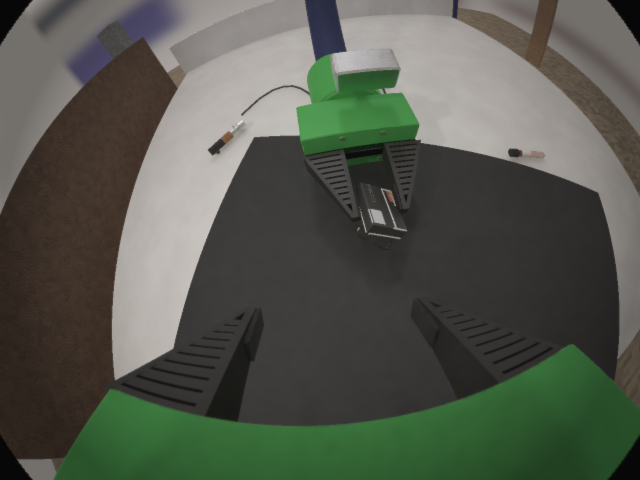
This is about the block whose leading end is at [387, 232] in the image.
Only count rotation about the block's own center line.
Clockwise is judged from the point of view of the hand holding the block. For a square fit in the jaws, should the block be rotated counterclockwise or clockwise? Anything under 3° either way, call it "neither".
Clockwise

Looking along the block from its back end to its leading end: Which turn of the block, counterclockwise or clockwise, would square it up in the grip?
Clockwise

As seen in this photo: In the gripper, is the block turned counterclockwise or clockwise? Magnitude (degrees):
30° clockwise

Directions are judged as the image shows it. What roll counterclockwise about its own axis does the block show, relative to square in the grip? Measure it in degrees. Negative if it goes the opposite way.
-30
